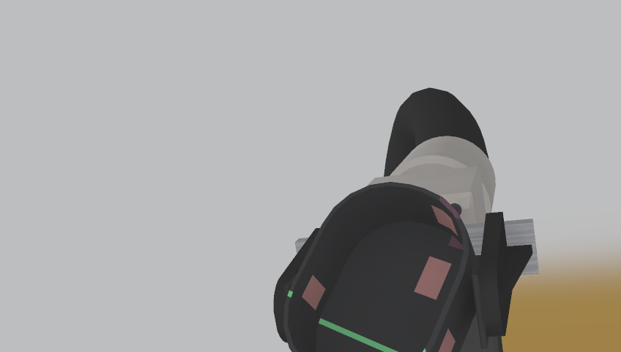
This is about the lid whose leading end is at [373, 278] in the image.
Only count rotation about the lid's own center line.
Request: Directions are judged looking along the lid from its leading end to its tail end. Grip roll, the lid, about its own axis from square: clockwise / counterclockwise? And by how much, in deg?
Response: 24° clockwise
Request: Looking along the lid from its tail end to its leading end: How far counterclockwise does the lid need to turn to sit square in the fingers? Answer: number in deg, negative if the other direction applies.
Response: -24
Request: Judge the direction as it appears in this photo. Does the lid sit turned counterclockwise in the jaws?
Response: no
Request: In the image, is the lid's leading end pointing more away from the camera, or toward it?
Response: toward
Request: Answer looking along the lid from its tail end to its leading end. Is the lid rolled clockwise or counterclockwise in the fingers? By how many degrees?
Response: 24° counterclockwise
